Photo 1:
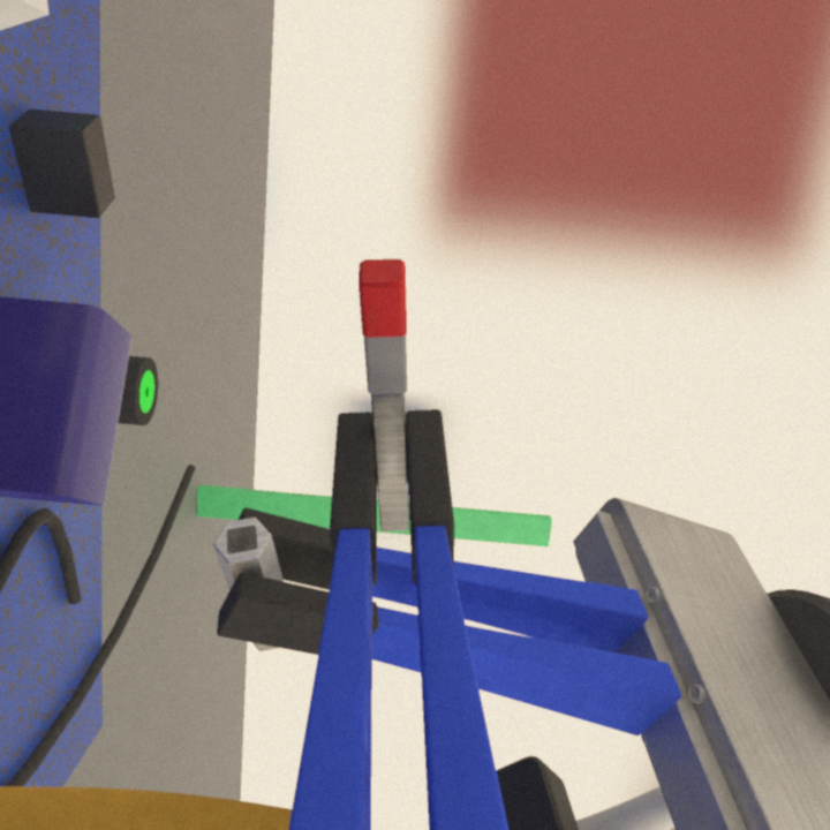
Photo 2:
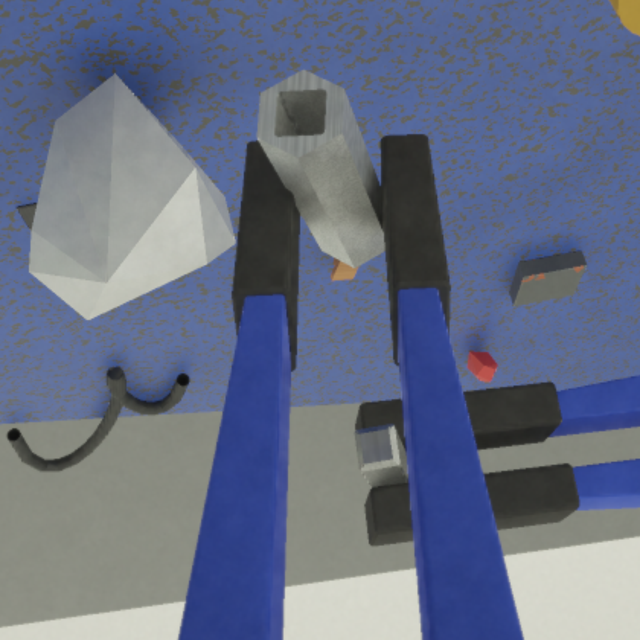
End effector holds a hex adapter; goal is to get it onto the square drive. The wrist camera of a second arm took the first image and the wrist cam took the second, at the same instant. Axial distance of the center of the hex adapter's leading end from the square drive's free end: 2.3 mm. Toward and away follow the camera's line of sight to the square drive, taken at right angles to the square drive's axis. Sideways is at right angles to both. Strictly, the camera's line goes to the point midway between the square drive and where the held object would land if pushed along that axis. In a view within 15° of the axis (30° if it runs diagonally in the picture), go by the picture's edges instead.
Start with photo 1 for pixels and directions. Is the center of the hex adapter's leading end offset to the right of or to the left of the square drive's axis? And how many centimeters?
left, 3.44 cm
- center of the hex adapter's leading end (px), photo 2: [356, 231]
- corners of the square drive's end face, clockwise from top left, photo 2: [357, 432], [390, 426], [395, 461], [361, 466]
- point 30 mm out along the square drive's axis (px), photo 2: [351, 401]
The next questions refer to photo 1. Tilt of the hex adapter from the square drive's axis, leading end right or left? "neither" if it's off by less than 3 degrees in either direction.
neither
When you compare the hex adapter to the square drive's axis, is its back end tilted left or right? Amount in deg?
right, 1 degree
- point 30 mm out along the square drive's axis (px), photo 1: [398, 594]
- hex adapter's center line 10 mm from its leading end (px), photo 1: [249, 563]
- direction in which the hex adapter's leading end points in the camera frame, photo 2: [0.15, 0.45, 0.88]
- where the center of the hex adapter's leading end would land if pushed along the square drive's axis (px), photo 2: [358, 236]
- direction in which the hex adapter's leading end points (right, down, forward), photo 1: [-0.02, -0.67, -0.74]
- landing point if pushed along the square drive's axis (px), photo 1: [240, 533]
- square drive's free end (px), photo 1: [394, 522]
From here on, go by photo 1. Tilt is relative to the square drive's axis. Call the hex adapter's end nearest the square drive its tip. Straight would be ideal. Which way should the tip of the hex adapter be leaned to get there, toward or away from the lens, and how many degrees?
Away from the lens, 3°
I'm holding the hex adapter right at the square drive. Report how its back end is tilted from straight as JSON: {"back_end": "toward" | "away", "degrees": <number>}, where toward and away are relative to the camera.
{"back_end": "away", "degrees": 3}
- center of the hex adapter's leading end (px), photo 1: [241, 539]
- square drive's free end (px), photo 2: [376, 446]
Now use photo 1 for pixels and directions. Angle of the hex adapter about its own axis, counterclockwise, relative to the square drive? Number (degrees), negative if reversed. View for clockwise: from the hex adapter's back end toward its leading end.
-10
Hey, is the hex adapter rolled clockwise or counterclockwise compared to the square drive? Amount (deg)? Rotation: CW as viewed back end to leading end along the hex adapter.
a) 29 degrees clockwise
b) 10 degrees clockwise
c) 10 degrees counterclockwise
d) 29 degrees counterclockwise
b
